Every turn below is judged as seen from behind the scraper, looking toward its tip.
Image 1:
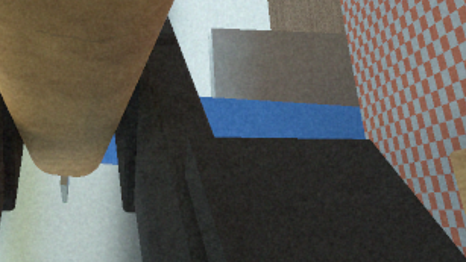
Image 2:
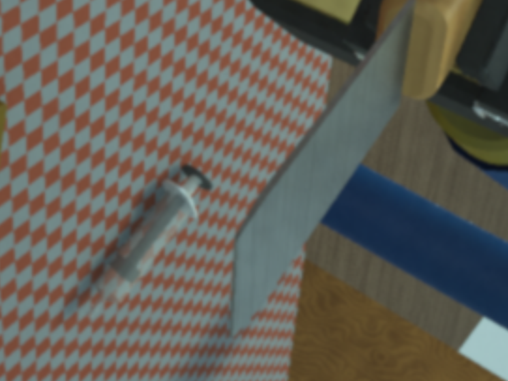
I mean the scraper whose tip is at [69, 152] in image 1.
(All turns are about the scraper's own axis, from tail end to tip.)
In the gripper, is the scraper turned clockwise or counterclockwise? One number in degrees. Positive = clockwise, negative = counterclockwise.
4

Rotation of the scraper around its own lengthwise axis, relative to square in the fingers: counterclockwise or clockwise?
Clockwise

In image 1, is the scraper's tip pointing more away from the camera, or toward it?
Away
